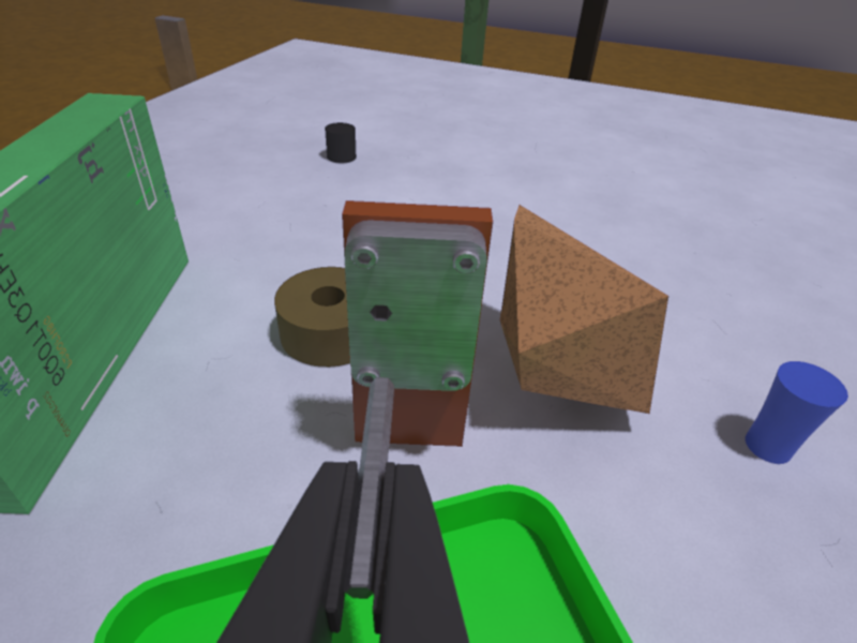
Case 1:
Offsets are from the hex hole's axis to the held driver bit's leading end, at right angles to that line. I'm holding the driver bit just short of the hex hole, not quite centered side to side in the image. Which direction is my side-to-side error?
Rightward.
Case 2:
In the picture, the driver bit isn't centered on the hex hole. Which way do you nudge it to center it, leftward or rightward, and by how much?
Leftward, 2.6 mm
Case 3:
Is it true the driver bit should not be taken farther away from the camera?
No
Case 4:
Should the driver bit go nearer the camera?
No
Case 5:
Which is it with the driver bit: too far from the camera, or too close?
Too close to the camera, 3.7 mm.
